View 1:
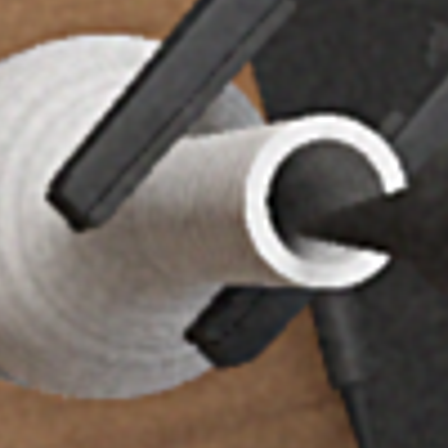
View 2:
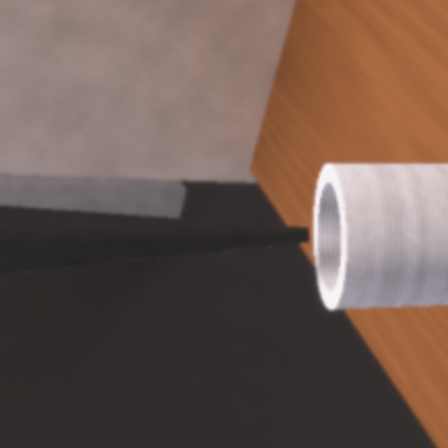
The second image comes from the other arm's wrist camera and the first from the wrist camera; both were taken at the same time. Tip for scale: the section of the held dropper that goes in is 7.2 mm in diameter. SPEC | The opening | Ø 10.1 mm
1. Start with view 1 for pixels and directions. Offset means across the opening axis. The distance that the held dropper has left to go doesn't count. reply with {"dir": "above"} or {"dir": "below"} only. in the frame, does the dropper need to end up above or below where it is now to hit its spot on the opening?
{"dir": "above"}
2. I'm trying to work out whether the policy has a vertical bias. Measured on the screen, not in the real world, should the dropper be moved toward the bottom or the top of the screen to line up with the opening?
Top
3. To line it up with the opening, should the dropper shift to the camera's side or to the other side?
the other side
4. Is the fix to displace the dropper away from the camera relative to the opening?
Yes
